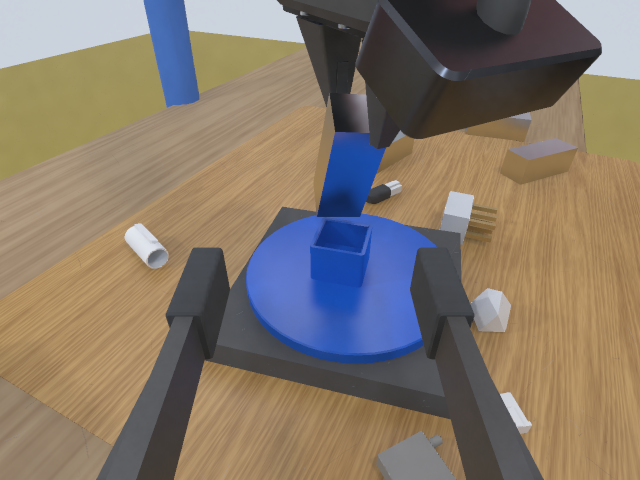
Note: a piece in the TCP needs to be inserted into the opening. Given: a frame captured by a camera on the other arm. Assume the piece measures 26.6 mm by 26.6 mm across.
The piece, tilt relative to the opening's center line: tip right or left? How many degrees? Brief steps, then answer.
Tip at (336, 199)
50 mm back along its center line: (352, 140)
If it were straight, that would be at (338, 120)
The difference has a component of 14.0 px right
At about 1.9 px/mm, that's 14.0 / 1.9 = 7.4 mm
Its back end leans asin(7.4 / 50) = 9° that way, so its tip points left
Final answer: 9° left
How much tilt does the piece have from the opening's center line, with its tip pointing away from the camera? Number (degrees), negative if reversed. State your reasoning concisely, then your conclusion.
If it were straight, the piece would be seen about 59° from end-on
It's seen about 39° from end-on
Its back end leans 59 - 39 = 20° closer to the camera, so its tip points farther from the camera
Final answer: 20
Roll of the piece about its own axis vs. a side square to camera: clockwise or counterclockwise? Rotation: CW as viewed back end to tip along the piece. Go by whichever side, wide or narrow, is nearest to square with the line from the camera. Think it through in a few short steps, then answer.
Across its tip, its midline runs from (314, 199) to (357, 199)
Square to the camera, that would run from (315, 193) to (357, 204)
So it's rolled about 18° counterclockwise
Final answer: counterclockwise
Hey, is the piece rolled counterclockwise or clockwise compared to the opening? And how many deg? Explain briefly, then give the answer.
Across its tip, its midline runs from (314, 199) to (357, 199)
Matched to the opening, that would run from (315, 192) to (356, 205)
So it's rolled about 21° counterclockwise
Final answer: 21° counterclockwise
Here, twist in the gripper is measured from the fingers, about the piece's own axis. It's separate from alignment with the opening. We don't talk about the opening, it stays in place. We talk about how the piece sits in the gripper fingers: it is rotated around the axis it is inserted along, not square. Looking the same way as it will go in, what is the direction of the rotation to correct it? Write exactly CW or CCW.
CCW
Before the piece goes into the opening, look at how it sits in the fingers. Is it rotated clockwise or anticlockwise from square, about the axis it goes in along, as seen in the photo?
It's rotated clockwise from square.
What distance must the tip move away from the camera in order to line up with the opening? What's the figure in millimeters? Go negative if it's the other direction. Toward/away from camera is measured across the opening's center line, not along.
-17.1
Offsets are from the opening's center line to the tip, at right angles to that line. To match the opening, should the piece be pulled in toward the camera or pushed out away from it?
Pulled in
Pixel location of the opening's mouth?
(342, 235)
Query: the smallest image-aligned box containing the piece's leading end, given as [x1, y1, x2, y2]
[313, 182, 360, 217]
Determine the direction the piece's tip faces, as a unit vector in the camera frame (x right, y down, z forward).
[-0.13, 0.52, 0.84]
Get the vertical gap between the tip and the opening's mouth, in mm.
14.6
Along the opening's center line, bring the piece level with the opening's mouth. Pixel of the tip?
(335, 218)
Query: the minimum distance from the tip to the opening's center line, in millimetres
17.7
